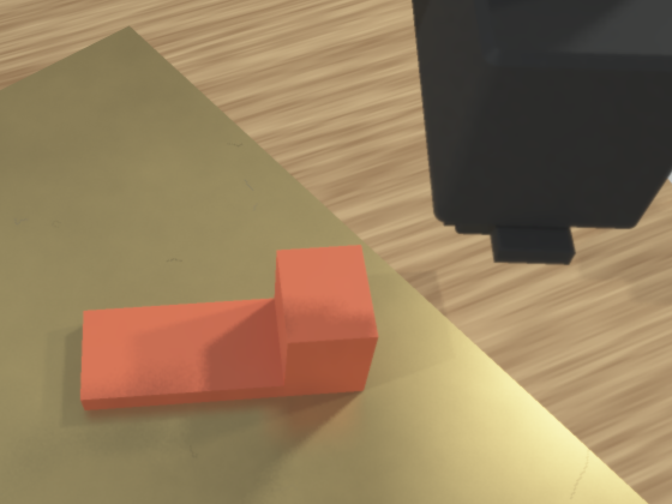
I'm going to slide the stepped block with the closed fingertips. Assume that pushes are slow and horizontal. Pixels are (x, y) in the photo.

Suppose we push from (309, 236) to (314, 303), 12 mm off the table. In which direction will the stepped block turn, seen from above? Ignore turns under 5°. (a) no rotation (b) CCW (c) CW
c
